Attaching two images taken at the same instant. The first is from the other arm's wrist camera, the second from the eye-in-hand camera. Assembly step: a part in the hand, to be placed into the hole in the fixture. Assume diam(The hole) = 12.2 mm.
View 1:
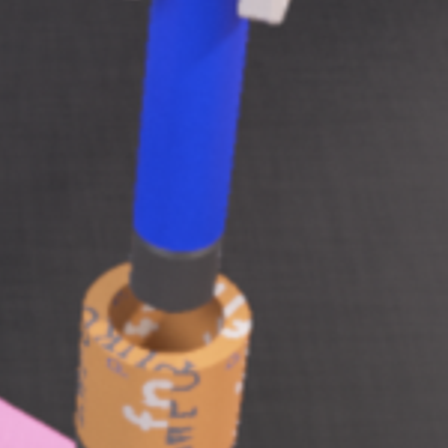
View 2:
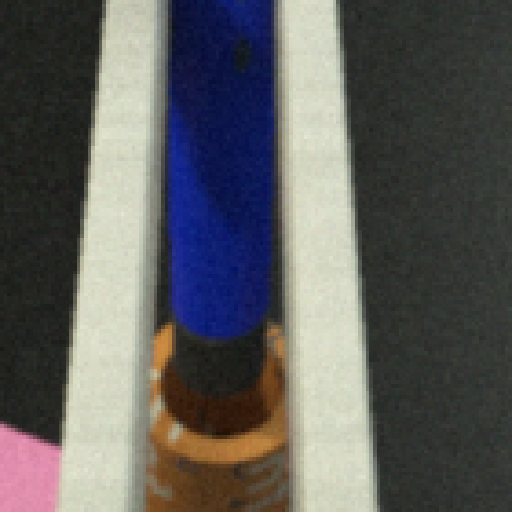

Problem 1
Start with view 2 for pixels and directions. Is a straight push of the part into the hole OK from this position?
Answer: Yes. It's lined up and straight, so slide it straight in.
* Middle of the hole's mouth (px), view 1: (166, 314)
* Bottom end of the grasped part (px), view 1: (171, 290)
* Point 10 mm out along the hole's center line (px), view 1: (173, 240)
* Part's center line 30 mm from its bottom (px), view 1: (195, 52)
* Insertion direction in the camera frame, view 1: [-0.08, 0.75, 0.65]
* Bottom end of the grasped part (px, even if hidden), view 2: (219, 364)
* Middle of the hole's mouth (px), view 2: (221, 383)
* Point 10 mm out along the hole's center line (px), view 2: (222, 312)
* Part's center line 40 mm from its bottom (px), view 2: (222, 46)
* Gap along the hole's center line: 3.1 mm
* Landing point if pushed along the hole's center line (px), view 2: (219, 385)
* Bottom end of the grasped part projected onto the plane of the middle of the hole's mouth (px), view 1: (169, 312)

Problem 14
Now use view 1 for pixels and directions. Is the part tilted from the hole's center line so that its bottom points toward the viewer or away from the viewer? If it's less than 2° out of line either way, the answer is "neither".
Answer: neither

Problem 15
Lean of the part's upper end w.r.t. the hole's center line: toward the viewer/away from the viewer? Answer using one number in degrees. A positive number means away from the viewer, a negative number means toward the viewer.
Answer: 0.0
